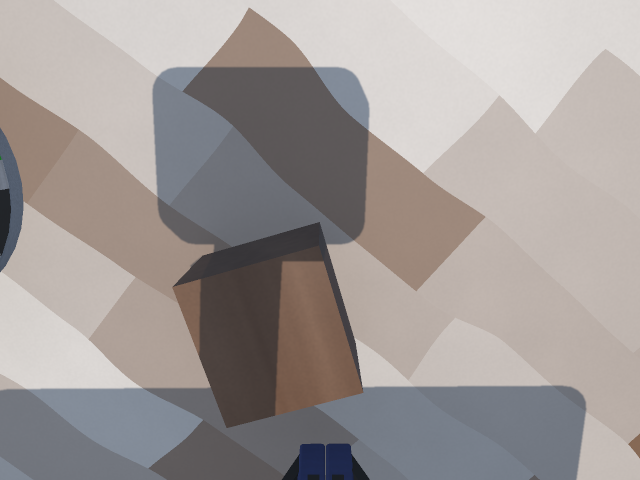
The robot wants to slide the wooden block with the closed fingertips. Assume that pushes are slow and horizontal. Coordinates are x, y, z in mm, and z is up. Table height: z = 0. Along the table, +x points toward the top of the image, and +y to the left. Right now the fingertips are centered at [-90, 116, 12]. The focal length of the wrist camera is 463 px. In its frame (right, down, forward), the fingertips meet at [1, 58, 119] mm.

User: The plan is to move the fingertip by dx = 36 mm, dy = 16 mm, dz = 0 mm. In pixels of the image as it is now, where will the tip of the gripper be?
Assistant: [257, 335]

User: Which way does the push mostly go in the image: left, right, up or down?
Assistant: up

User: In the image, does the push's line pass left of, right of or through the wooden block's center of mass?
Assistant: Left of it

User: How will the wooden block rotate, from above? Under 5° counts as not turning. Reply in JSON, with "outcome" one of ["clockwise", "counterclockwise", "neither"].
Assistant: {"outcome": "clockwise"}
